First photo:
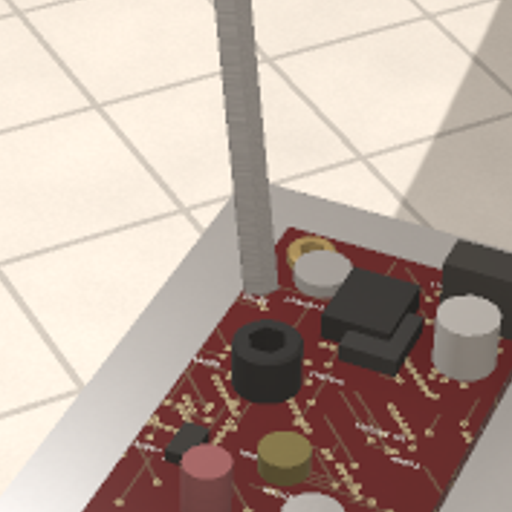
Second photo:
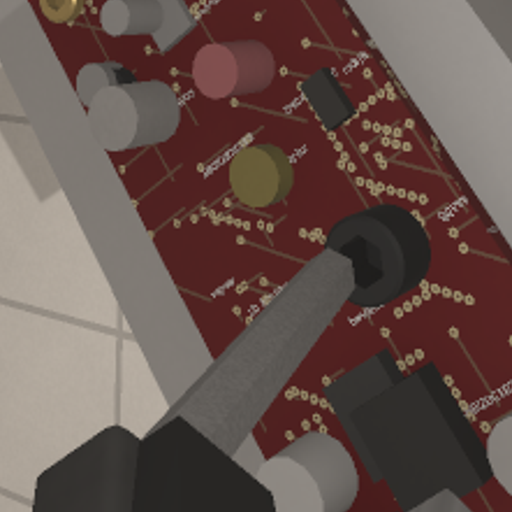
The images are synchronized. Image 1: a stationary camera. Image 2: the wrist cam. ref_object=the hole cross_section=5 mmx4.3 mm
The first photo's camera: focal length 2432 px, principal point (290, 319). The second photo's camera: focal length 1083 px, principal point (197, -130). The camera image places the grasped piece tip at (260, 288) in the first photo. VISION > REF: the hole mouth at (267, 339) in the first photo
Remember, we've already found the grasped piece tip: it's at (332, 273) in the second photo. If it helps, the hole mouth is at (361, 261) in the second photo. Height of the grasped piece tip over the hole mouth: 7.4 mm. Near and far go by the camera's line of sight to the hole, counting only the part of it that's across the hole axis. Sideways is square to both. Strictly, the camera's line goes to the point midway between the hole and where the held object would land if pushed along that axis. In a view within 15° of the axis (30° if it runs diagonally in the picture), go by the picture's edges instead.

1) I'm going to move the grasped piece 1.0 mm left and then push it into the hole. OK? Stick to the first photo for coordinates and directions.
Not yet. That move goes the wrong way. Swing the grasped piece's tail end 7° right and 13° toward the camera, pivoting on its tip. Move the grasped piece 1.0 mm right. Then slide it straight in.
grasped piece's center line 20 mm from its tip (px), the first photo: (245, 128)
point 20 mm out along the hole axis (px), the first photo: (272, 203)
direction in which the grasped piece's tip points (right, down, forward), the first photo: [0.08, 0.90, 0.44]
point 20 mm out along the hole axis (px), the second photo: (246, 316)
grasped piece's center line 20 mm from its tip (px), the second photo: (267, 351)
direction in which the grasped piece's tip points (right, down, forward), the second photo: [0.34, 0.07, 0.94]
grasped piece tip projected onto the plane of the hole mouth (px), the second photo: (369, 256)
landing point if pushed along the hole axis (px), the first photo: (259, 337)

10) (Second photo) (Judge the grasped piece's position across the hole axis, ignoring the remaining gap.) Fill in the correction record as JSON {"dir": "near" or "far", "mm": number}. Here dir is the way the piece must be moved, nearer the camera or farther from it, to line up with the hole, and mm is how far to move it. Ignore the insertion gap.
{"dir": "far", "mm": 1.1}

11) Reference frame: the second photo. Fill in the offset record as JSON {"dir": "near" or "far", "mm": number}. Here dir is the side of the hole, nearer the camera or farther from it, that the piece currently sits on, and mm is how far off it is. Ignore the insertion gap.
{"dir": "near", "mm": 1.1}
